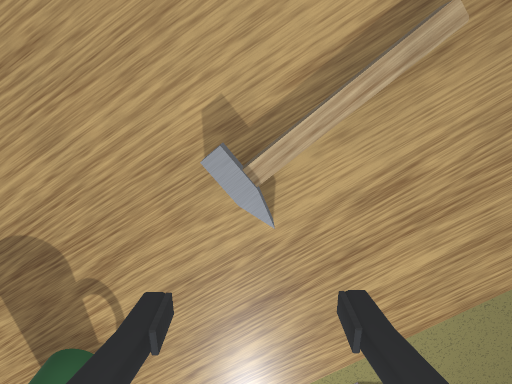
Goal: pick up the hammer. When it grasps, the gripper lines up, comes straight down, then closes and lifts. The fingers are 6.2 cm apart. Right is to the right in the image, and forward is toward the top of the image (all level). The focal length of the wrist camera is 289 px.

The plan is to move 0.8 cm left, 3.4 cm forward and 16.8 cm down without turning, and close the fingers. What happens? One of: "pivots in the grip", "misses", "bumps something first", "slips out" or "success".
bumps something first
